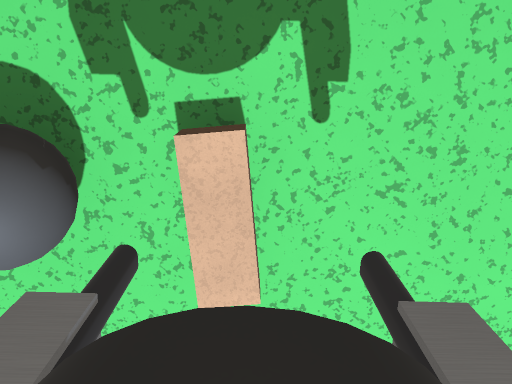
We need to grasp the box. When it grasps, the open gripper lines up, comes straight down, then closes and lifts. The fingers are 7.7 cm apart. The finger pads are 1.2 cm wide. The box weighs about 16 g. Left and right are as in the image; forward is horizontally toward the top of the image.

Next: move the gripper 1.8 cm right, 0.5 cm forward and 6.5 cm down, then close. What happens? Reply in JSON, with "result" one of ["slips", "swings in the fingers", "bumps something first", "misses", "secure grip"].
{"result": "bumps something first"}

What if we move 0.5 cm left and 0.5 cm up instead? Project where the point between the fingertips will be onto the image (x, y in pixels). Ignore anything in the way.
(235, 267)

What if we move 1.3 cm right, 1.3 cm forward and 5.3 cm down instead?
(277, 185)

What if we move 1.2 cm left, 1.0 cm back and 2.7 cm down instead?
(221, 254)

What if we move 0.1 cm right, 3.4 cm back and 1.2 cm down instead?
(253, 325)

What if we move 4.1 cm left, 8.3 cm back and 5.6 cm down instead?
(177, 352)

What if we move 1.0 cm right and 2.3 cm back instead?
(278, 317)

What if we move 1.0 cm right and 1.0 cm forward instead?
(278, 234)
